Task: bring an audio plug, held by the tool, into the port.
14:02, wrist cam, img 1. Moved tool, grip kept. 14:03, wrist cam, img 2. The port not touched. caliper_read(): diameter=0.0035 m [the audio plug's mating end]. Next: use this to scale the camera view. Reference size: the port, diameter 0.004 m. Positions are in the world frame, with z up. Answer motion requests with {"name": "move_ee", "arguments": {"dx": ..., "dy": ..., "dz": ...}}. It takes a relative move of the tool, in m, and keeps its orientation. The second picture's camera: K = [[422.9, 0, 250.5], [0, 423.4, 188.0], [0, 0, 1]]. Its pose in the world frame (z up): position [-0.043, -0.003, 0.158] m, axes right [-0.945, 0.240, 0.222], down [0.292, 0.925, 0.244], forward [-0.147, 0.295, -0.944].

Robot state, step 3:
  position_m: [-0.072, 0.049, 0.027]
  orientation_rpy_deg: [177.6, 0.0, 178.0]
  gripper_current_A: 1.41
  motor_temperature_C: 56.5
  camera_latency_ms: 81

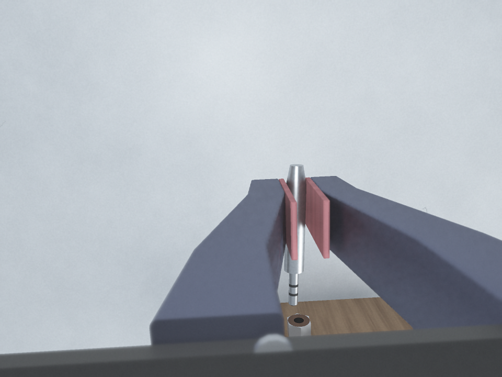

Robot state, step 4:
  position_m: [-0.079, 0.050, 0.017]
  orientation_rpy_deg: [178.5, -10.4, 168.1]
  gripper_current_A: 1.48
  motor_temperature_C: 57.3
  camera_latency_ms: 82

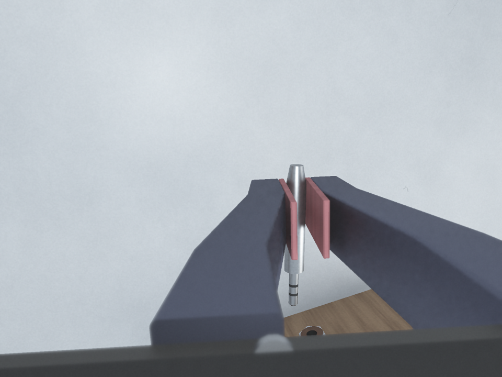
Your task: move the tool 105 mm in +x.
{"name": "move_ee", "arguments": {"dx": 0.105, "dy": 0.000, "dz": 0.000}}

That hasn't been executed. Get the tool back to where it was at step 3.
{"name": "move_ee", "arguments": {"dx": 0.007, "dy": -0.001, "dz": 0.010}}
